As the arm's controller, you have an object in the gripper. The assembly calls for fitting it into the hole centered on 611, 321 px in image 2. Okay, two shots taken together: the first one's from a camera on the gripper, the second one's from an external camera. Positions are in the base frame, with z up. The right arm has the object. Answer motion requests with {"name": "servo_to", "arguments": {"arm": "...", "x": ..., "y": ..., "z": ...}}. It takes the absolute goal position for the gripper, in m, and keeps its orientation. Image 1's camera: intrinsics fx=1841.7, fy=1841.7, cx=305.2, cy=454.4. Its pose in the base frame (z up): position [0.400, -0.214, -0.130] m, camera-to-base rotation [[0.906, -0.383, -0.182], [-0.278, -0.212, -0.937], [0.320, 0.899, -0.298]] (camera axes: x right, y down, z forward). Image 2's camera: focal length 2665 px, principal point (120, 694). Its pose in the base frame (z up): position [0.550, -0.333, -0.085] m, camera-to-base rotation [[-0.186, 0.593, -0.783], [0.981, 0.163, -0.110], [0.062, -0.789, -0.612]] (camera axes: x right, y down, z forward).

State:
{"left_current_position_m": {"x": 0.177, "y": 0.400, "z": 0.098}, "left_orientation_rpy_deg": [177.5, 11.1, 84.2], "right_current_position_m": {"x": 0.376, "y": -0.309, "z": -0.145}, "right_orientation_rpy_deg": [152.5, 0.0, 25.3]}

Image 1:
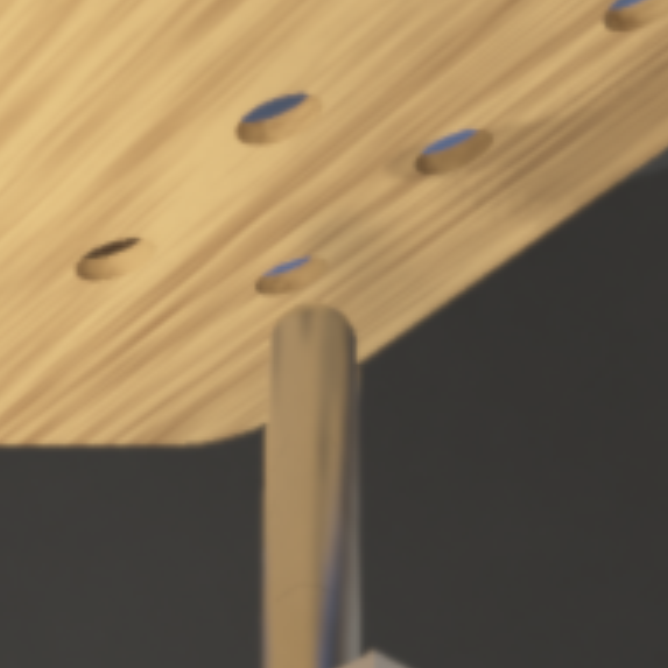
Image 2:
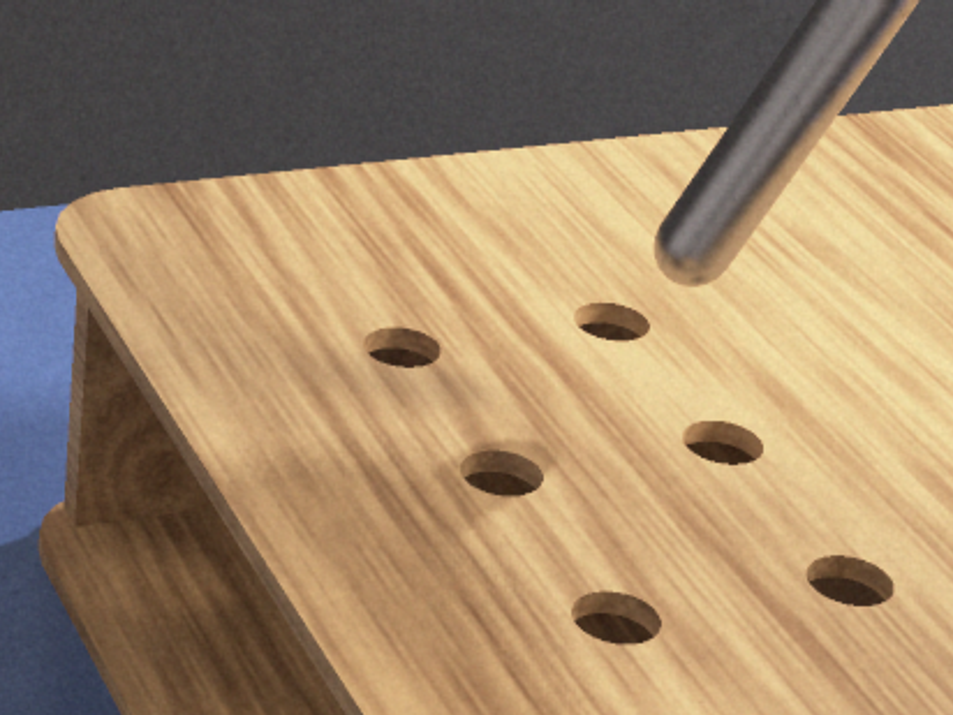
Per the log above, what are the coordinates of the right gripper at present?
{"x": 0.376, "y": -0.309, "z": -0.145}
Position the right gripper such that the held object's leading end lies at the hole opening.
{"name": "servo_to", "arguments": {"arm": "right", "x": 0.364, "y": -0.312, "z": -0.155}}
